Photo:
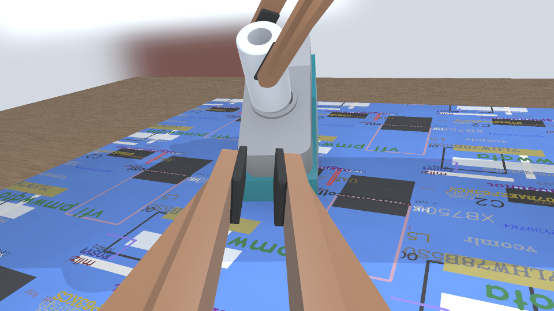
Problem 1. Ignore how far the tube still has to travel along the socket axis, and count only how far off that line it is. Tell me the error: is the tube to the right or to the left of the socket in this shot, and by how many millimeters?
To the left, 2 millimeters
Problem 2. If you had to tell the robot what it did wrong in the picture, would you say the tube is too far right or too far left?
I'd say it's too far left.
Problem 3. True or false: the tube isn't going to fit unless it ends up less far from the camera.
False
